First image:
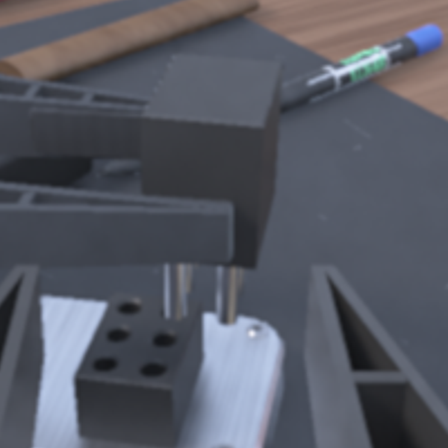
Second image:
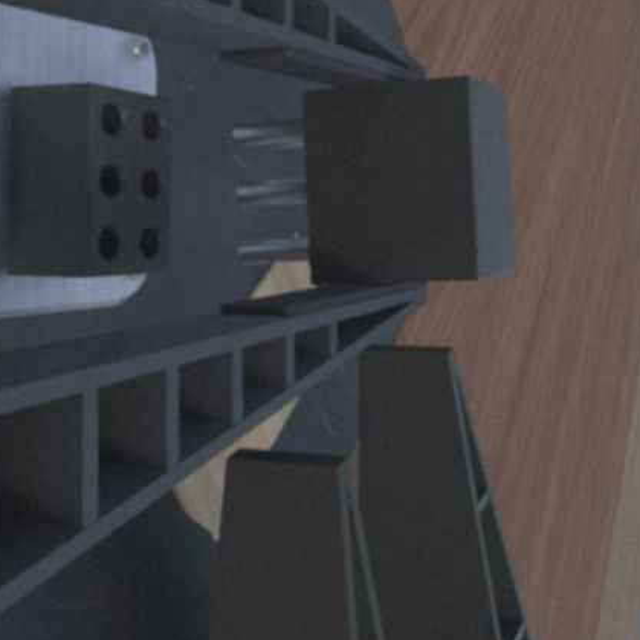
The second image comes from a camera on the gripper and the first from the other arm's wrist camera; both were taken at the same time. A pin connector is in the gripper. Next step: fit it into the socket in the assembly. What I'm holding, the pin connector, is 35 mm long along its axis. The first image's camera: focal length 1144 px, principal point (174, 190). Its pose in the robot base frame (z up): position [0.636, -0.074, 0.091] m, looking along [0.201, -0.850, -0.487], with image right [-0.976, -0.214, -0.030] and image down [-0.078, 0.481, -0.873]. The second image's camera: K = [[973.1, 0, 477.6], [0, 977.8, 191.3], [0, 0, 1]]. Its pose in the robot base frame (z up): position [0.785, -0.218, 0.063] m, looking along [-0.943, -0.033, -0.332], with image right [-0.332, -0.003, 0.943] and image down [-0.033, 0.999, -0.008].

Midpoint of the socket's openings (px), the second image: (133, 182)
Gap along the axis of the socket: 11.3 mm
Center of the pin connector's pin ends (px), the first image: (209, 290)
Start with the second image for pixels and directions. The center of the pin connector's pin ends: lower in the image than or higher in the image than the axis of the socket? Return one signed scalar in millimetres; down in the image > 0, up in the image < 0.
1.6
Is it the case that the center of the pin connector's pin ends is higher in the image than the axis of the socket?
No
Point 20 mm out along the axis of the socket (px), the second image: (264, 181)
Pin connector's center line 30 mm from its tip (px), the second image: (458, 180)
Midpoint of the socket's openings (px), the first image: (140, 335)
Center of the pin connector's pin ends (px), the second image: (257, 193)
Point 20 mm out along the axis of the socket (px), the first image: (135, 233)
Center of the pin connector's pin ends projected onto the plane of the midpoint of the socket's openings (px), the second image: (189, 193)
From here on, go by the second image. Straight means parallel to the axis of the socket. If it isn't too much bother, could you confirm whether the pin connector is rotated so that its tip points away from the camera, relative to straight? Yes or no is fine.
No
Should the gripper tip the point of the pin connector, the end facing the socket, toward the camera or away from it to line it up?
Away from it
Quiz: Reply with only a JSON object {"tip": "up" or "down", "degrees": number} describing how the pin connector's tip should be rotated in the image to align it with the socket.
{"tip": "up", "degrees": 3}
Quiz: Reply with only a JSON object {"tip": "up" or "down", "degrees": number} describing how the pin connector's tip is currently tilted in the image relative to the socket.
{"tip": "down", "degrees": 3}
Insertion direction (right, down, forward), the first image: [0.03, 0.87, 0.49]
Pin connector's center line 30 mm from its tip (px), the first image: (215, 117)
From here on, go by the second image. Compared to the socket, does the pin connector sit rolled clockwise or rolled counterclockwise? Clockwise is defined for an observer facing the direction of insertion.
Counterclockwise
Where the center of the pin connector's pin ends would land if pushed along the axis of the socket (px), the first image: (210, 347)
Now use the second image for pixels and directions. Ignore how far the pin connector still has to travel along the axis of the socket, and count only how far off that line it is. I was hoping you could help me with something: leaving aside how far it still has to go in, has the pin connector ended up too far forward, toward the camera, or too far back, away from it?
back
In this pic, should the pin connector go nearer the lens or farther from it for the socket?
Nearer
